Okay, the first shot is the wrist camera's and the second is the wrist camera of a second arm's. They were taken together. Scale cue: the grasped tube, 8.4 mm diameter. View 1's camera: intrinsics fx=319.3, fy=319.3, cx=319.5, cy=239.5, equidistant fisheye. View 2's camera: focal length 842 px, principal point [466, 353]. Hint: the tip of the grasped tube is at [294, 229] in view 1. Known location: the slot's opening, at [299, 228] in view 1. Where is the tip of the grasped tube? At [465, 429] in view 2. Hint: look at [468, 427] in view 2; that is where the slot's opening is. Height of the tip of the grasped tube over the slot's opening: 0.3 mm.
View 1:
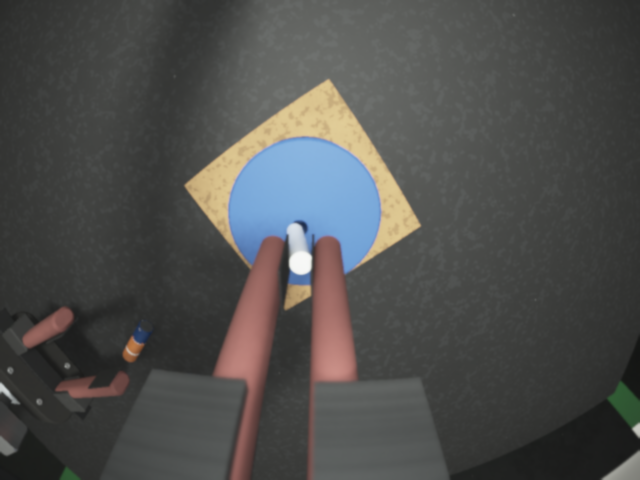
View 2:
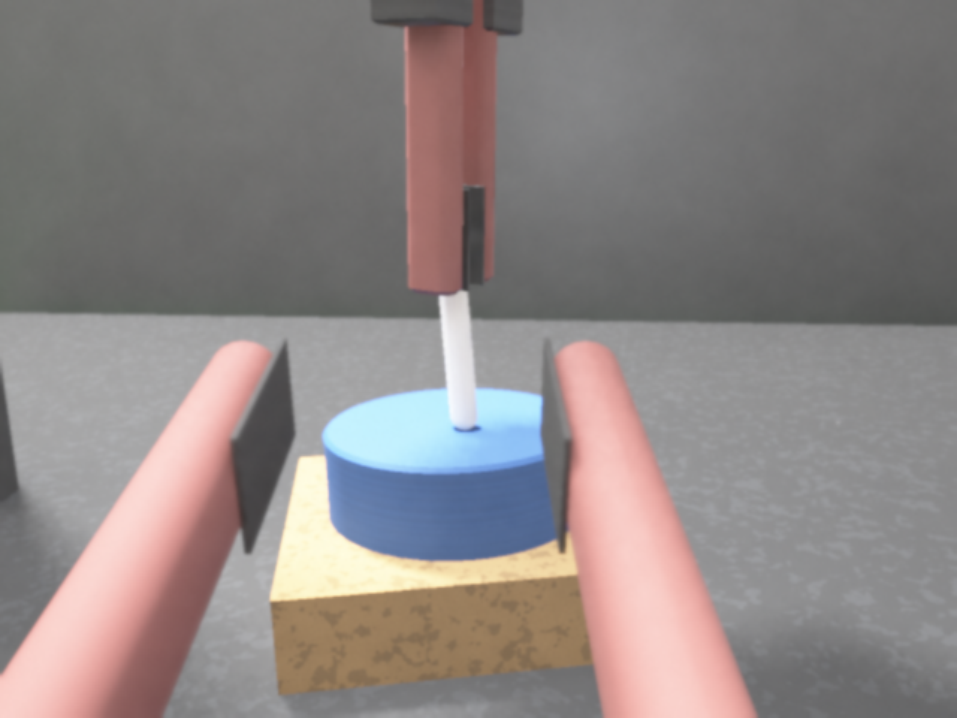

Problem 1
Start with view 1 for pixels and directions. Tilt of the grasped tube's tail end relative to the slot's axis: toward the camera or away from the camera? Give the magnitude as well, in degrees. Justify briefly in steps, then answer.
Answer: If it were straight, the grasped tube would be seen about 19° from end-on
It's seen about 13° from end-on
Its tail end leans 19 - 13 = 6° toward the camera, so its leading end points away from the camera
=> toward, 6°

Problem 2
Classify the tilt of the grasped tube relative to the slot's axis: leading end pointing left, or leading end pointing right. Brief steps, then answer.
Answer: Leading end at [294, 229]
50 mm back along its center line: [300, 258]
If it were straight, that would be at [290, 270]
The difference has a component of 8.5 px right
At about 2.6 px/mm, that's 8.5 / 2.6 = 3.3 mm
Its tail end leans asin(3.3 / 50) = 4° that way, so its leading end points left
=> left

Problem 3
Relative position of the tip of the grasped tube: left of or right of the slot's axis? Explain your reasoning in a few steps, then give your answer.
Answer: Leading end at [294, 229], slot at [299, 228]
Gap along the axis ≈ 0.3 mm
Pushed straight in, it lands at [294, 229]
Its miss has a component of 4.8 px left
Scale that way ≈ 1.88 px/mm
Offset = 4.8 / 1.88 = 2.6 mm
=> left
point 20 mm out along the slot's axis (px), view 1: [298, 241]
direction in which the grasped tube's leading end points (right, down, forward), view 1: [-0.12, -0.25, 0.96]
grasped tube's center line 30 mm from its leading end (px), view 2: [456, 332]
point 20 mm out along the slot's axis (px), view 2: [466, 365]
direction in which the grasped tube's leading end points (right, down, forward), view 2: [0.09, 0.99, 0.11]
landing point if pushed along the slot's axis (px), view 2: [465, 430]

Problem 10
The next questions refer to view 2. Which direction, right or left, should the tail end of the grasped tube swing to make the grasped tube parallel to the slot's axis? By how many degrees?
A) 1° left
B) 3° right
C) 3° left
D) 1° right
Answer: B

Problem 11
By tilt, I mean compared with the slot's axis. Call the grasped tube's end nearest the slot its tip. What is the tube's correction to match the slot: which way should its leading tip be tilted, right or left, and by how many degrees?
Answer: Left, 3 degrees
